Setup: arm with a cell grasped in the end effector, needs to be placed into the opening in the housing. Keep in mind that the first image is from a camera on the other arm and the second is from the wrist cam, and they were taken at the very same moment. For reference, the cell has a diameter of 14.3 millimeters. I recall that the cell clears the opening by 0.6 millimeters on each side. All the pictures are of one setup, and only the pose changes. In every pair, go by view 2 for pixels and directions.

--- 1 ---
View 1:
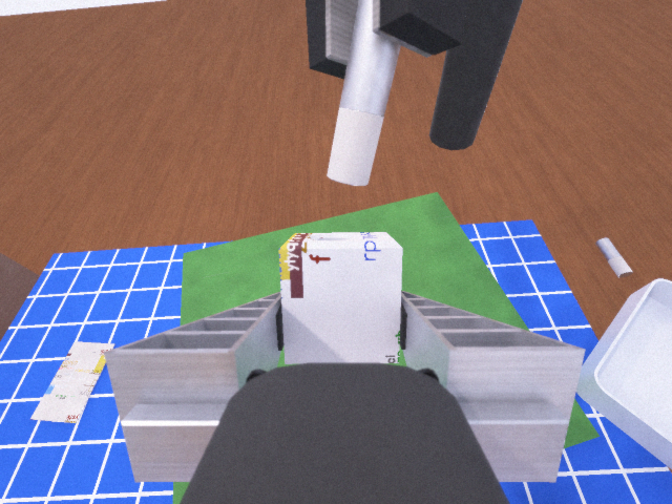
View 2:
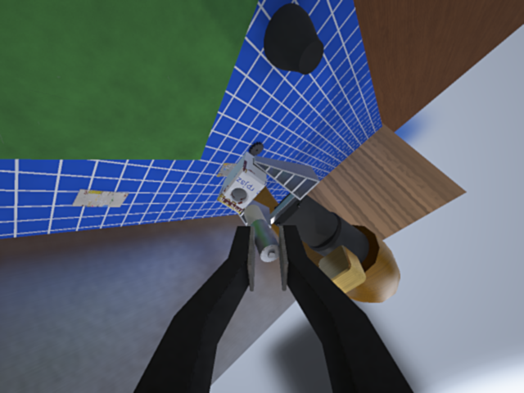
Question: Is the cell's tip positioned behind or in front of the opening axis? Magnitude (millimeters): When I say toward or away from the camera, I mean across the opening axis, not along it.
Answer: Behind, 1 mm

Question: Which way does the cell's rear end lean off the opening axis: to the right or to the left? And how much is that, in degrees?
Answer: Right, 16°

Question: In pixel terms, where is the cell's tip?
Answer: x=251, y=211

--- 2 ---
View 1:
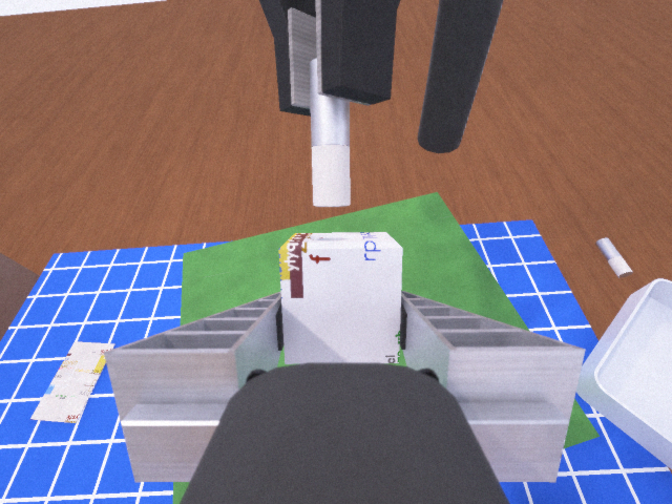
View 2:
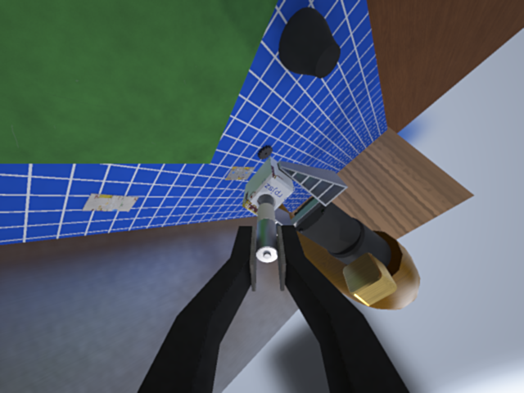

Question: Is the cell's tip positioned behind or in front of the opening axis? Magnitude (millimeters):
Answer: 0 mm

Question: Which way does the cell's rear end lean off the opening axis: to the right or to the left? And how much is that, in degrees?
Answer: 0°

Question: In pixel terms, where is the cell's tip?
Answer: x=265, y=209

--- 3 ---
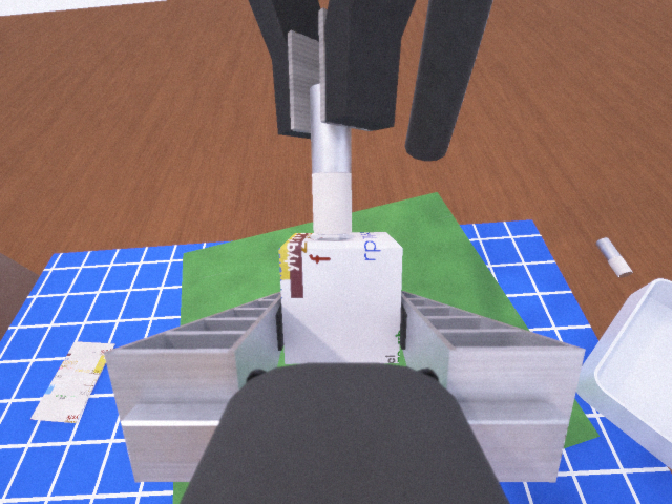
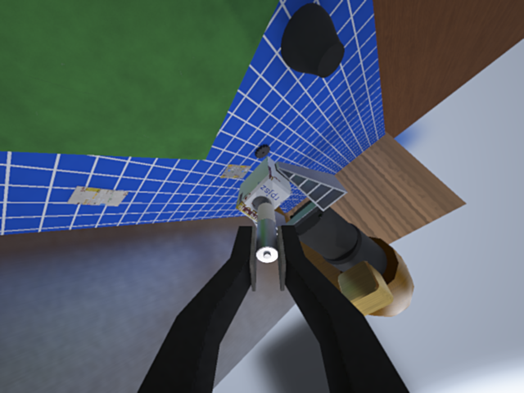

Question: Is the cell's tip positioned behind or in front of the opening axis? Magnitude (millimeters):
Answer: Behind, 3 mm

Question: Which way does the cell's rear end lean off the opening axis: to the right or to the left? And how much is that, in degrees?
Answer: 0°

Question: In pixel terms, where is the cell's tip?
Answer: x=265, y=209

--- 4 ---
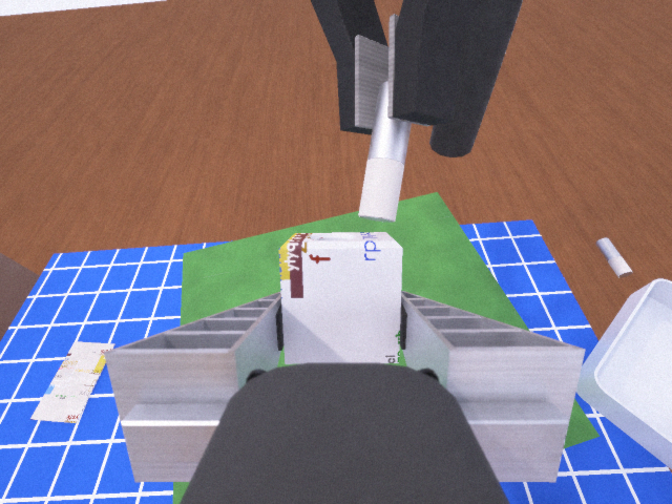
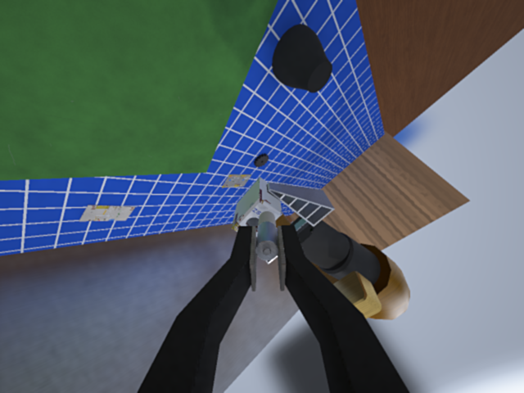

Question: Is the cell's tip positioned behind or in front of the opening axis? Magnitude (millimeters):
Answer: In front, 13 mm

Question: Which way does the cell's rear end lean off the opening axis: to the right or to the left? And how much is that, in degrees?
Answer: Left, 2°

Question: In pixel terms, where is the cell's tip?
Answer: x=267, y=218

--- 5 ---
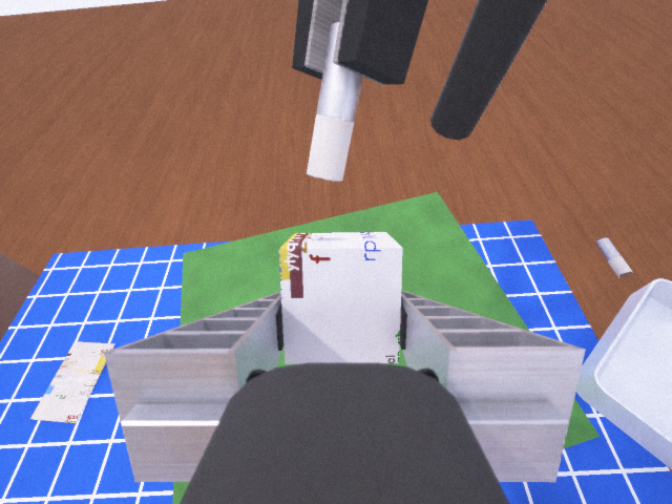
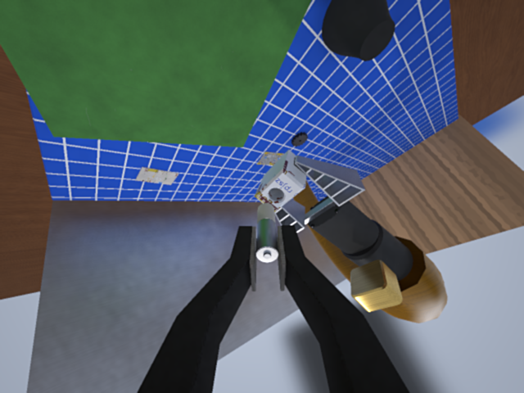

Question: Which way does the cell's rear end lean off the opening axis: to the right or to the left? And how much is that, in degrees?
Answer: Right, 12°

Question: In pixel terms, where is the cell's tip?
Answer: x=265, y=209
